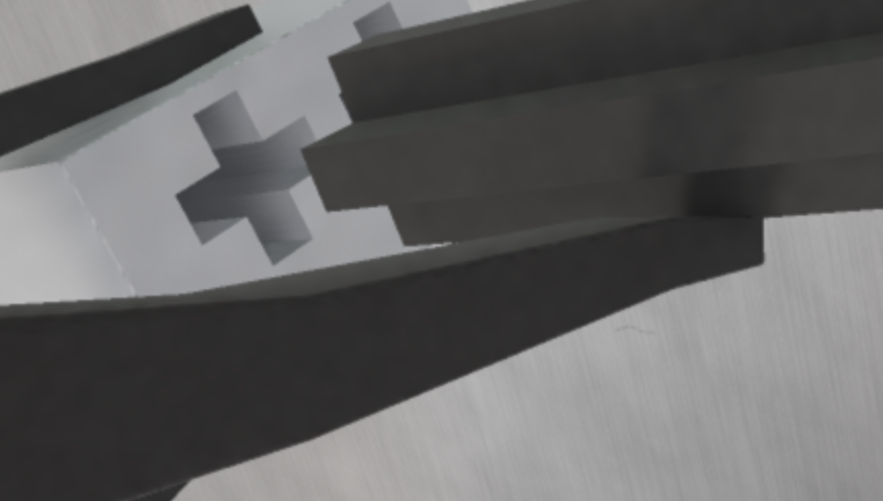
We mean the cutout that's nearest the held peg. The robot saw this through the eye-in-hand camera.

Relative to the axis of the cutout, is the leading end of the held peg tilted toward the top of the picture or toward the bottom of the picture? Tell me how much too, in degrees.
0°
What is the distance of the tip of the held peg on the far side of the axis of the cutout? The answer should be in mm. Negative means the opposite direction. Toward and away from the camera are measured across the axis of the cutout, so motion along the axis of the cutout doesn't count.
-11.7
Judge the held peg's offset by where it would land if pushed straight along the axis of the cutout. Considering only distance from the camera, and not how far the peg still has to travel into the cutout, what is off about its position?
It is too close to the camera
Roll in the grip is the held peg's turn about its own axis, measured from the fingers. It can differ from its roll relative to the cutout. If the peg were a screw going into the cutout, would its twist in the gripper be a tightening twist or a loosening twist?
It would be a loosening twist of 24 degrees.
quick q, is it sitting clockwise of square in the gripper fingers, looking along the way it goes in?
no
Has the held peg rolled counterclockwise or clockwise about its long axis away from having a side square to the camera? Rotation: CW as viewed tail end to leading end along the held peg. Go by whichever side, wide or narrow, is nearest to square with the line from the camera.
counterclockwise
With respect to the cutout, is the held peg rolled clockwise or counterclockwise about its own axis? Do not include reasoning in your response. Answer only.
clockwise
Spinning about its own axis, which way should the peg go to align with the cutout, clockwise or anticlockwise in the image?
It should go anticlockwise.
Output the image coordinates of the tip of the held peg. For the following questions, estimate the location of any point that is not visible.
(390, 141)
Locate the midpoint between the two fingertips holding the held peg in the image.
(719, 93)
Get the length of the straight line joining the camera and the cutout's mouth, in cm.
29.7 cm
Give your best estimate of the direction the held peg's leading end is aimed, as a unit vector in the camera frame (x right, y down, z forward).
[-0.73, 0.06, 0.68]
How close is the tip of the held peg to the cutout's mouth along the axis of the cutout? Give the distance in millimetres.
56.2 mm
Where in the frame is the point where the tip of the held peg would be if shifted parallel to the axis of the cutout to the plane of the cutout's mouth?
(193, 171)
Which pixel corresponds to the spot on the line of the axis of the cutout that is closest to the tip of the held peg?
(453, 150)
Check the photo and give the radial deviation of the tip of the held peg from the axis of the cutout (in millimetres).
12.1
